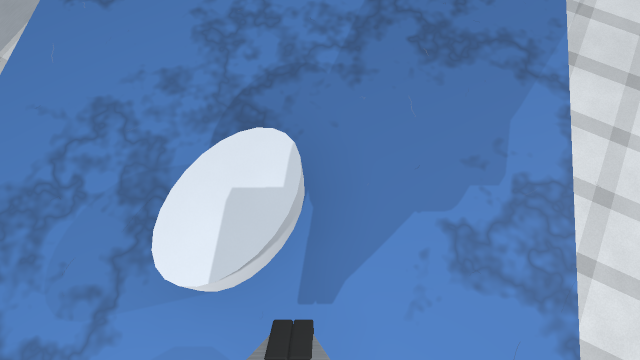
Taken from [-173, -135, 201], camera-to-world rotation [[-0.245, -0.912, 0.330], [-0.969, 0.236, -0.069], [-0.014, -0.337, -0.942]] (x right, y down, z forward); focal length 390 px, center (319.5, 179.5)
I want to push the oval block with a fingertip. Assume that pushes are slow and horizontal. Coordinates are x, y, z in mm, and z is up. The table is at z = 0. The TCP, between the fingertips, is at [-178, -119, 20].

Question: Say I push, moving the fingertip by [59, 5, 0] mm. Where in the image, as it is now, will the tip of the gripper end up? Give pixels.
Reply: [256, 213]

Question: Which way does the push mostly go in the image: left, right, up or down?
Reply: up

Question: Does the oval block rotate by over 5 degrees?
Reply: Yes

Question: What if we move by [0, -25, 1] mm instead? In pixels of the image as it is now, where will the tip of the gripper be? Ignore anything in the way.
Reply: [350, 324]

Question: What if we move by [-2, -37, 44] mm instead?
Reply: [394, 323]

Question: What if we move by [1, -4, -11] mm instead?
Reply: [302, 335]

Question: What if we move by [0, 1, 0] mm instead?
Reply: [291, 340]
